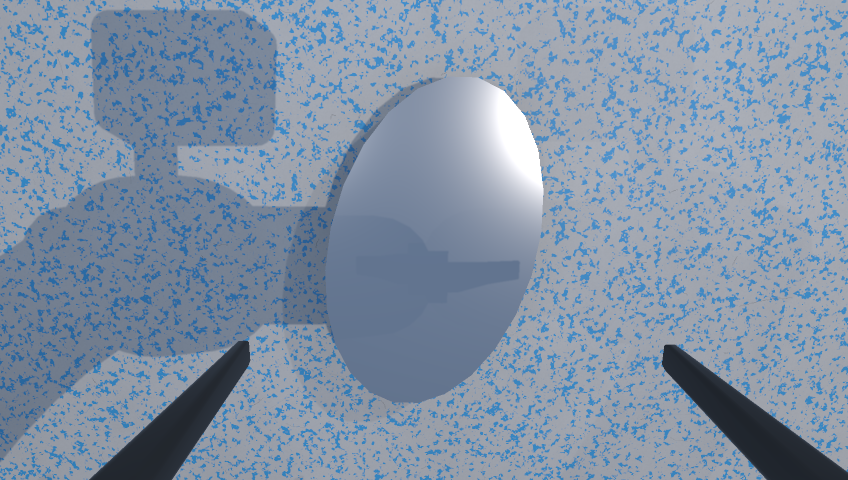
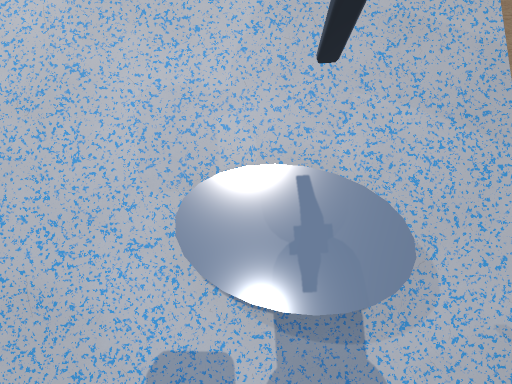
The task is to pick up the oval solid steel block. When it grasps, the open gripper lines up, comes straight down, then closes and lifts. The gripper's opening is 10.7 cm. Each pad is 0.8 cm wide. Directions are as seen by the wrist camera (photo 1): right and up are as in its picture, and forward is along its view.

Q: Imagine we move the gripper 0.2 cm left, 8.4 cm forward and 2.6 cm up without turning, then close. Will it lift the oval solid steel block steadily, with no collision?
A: Yes
